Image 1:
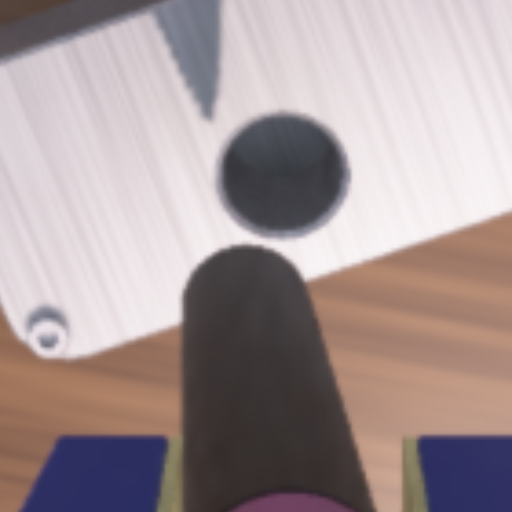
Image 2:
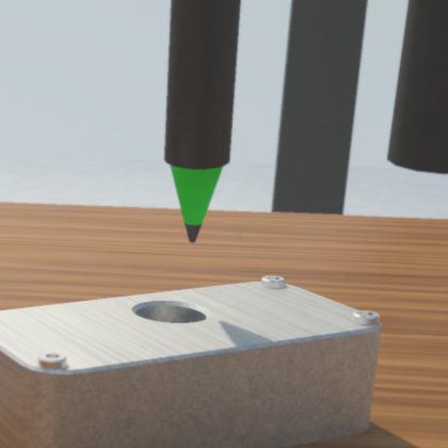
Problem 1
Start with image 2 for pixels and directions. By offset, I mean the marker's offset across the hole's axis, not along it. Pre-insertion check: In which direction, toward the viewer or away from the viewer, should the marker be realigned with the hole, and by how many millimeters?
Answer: Toward the viewer, 8.1 mm

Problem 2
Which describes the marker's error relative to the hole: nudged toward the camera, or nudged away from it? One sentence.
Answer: It's nudged away from the camera.

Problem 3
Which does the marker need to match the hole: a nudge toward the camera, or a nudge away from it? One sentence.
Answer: It needs a nudge toward the camera.

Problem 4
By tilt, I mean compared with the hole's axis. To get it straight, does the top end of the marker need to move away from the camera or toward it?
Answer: Away

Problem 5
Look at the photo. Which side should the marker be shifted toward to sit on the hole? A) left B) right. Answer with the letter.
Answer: A

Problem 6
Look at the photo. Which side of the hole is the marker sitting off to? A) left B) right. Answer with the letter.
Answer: B
